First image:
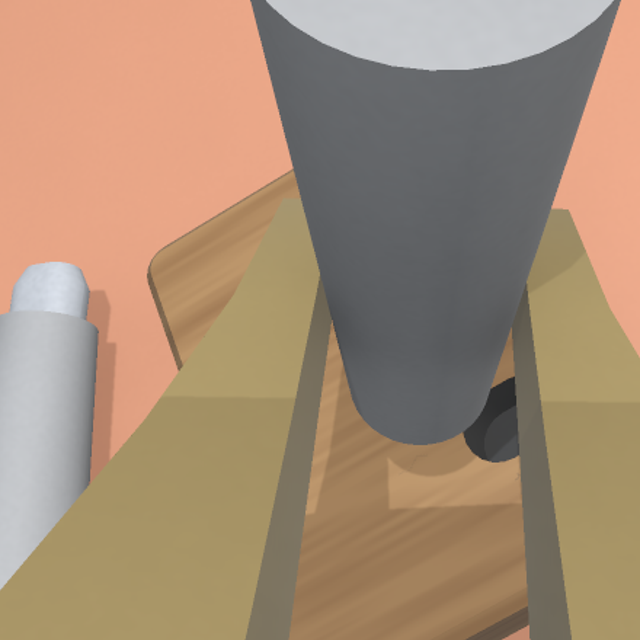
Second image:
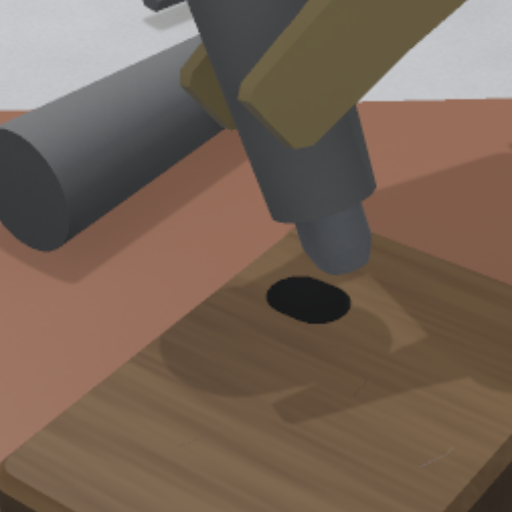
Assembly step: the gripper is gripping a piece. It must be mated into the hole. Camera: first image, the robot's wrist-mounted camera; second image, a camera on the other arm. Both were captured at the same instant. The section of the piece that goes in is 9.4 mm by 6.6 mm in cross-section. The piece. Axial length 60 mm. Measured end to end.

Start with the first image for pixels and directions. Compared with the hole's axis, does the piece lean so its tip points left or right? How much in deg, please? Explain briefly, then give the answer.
Tip at (418, 412)
50 mm back along its center line: (431, 60)
If it were straight, that would be at (96, 169)
The difference has a component of 303.0 px right
At about 17.24 px/mm, that's 303.0 / 17.24 = 17.6 mm
Its back end leans asin(17.6 / 50) = 21° that way, so its tip points left
=> 21° left
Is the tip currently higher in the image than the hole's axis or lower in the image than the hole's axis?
lower
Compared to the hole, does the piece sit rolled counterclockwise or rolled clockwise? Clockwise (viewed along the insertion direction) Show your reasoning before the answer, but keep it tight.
Across its tip, its midline runs from (381, 411) to (455, 414)
Matched to the hole, that would run from (384, 426) to (451, 399)
So it's rolled about 26° clockwise
=> clockwise
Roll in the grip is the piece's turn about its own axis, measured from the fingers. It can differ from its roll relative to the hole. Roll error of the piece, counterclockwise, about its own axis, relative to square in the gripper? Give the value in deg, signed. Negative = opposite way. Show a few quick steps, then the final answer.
Across its tip, its midline runs from (381, 411) to (455, 414)
Square in the fingers, that would run from (381, 411) to (455, 413)
So it's rolled about 0°
=> 0
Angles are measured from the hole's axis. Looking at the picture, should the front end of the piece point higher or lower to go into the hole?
higher
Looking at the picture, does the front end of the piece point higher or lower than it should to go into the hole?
lower
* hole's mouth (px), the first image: (511, 417)
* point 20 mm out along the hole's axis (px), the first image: (446, 356)
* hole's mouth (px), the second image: (308, 299)
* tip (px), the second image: (343, 263)
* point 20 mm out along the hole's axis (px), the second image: (301, 149)
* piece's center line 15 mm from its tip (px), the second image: (302, 135)
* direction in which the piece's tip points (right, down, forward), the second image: [0.30, 0.94, 0.17]
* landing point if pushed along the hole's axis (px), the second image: (345, 326)
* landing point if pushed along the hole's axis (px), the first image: (447, 434)
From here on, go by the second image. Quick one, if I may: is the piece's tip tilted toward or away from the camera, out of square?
Toward
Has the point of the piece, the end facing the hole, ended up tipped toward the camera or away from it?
Toward the camera
